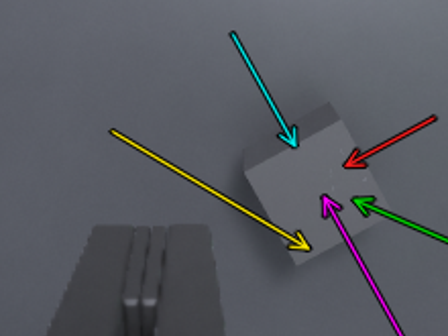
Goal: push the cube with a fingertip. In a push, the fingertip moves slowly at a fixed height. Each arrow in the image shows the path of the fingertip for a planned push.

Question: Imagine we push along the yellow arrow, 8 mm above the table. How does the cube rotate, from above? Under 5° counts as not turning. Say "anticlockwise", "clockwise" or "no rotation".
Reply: anticlockwise
